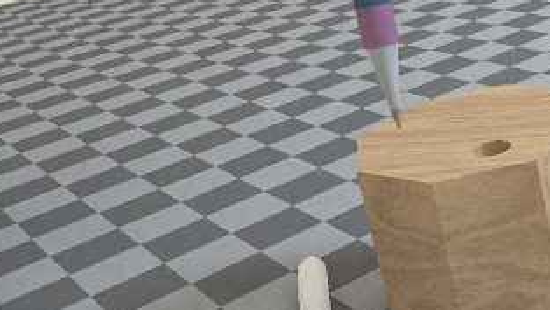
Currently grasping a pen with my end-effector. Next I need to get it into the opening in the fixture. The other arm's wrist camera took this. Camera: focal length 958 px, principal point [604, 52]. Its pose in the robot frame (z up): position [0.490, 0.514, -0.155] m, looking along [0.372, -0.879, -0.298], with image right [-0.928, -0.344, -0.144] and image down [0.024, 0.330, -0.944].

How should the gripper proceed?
Tilt the pen's top 9° nearer to the camera, pivoting on its bottom. Move the pen 21.2 mm to the right and 7.1 mm nearer to the camera. Then push it straight in.

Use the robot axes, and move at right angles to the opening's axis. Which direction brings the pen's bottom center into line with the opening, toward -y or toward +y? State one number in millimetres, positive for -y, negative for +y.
5.9

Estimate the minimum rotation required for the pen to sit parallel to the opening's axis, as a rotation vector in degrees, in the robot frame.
[-8, -5, 0]

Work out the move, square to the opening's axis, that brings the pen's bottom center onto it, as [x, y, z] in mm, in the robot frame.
[-21.5, -5.9, 0.0]

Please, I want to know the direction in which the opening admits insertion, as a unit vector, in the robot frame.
[0.00, 0.00, -1.00]
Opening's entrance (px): [491, 148]
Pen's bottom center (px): [399, 127]
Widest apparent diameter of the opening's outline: 40 px
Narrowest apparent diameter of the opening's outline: 15 px
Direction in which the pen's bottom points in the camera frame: [0.18, 0.97, 0.15]
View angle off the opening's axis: 68°
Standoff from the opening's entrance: 8.1 mm
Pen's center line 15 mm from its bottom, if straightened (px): [387, 71]
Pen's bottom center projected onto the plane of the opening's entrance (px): [406, 156]
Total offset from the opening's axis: 22.3 mm
